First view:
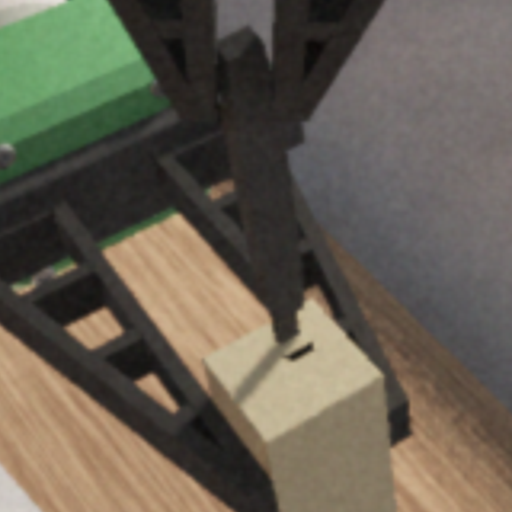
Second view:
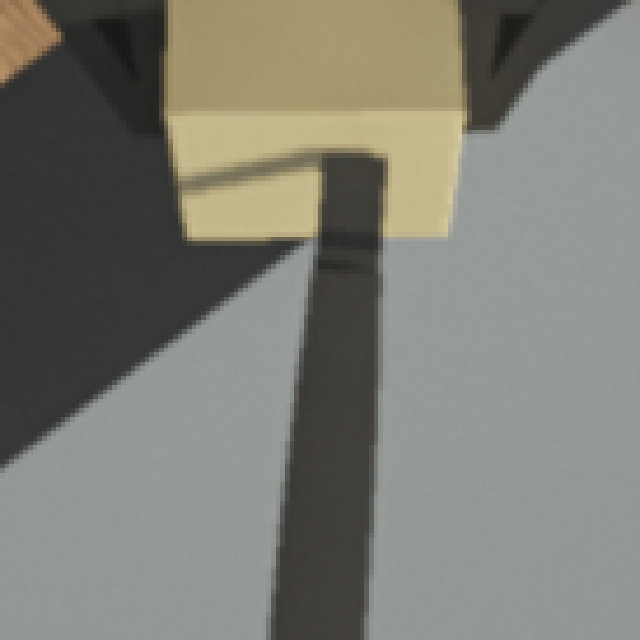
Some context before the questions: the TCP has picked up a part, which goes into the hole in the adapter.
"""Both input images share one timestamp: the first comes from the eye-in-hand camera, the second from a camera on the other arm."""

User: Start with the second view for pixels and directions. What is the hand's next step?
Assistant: Swing the part's rear end 6.0 degrees right and 11.9 degrees toward the camera, pivoting on its tip. Shift the part 3.3 mm away from the camera. Then push it straight in.
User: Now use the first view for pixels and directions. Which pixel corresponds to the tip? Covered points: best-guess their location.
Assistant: [289, 336]
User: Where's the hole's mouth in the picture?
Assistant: [300, 352]
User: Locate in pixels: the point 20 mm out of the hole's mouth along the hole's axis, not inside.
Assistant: [284, 254]
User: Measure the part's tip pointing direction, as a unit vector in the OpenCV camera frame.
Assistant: [0.12, 0.66, 0.74]
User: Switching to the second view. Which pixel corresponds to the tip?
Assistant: [355, 154]
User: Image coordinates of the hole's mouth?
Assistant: [353, 172]
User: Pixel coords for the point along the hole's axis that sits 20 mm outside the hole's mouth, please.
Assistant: [360, 453]
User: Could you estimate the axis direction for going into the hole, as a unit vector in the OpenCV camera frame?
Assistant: [0.00, -0.86, 0.51]
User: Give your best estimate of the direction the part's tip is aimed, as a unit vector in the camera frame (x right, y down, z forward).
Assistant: [0.09, -0.94, 0.32]
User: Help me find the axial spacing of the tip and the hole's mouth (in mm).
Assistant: 0.4 mm
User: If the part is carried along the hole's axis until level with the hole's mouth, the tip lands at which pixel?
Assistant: [355, 150]
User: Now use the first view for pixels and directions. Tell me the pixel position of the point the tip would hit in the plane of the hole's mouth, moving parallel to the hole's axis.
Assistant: [289, 338]
